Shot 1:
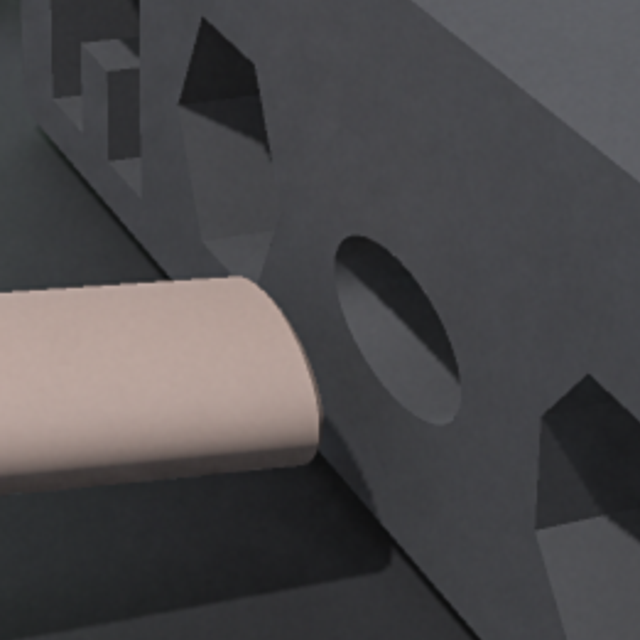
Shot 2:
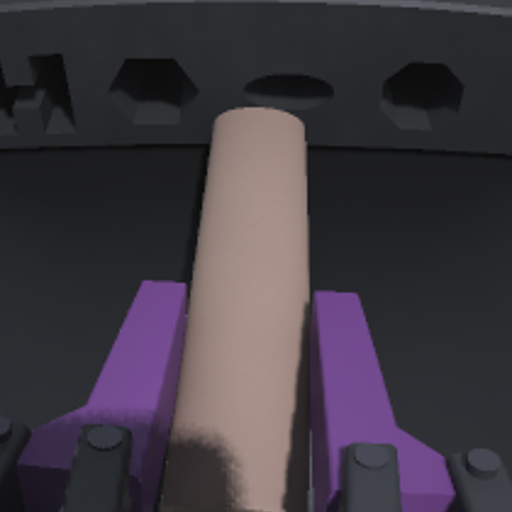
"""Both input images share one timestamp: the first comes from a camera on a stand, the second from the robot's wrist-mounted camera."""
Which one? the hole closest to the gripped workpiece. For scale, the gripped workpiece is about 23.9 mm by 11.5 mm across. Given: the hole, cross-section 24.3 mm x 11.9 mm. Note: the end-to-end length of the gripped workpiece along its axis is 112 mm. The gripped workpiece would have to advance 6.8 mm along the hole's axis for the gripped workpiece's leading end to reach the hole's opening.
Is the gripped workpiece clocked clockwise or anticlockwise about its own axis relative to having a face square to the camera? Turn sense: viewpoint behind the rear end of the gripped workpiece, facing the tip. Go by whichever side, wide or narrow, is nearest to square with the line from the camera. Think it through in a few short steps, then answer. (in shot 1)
Across its tip, its midline runs from [268, 425] to [280, 310]
Square to the camera, that would run from [279, 432] to [269, 303]
So it's rolled about 28° clockwise
So: Clockwise

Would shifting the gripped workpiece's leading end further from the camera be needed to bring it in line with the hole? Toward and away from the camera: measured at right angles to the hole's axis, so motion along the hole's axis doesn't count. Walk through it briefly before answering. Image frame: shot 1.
Shot 1: tip at [274, 368], hole at [395, 327]
Shot 2: tip at [259, 124], hole at [288, 92]
Let g be the gap along the axis, d the offset away from shot 1's camera, and s the offset downward in shot 1
s ≈ 1.4 mm
In shot 1 it looks 9.9 mm out along the axis: 0.93 g + 0.37 d = 9.9
In shot 2 it looks -8.4 mm across the axis (right is positive): -0.92 d + 0.39 s = -8.4
Solving: g = 6.8 mm, d = 9.7 mm
So: No

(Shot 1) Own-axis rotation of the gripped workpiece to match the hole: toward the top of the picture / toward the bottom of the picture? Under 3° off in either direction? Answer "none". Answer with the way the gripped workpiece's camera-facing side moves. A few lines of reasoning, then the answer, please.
Across its tip, its midline runs from [268, 425] to [280, 310]
Matched to the hole, that would run from [268, 425] to [279, 309]
So it's rolled about 1° toward the bottom of the picture
So: none

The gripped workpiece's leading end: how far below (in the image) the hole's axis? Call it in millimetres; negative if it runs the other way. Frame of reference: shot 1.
+1.4

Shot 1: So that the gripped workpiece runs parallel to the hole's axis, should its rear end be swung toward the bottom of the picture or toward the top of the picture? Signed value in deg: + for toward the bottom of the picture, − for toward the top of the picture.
+5

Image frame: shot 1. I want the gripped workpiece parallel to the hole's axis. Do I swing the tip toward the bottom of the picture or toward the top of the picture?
Up

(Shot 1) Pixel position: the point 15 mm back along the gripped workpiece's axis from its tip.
[87, 384]

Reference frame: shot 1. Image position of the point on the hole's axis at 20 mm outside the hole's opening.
[146, 371]

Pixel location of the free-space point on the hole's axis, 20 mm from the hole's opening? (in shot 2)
[292, 138]

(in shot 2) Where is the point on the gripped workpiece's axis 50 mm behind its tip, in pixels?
[252, 253]

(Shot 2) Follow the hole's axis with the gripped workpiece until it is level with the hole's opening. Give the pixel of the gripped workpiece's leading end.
[259, 109]

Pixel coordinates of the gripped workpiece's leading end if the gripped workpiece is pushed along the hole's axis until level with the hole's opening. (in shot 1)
[353, 353]
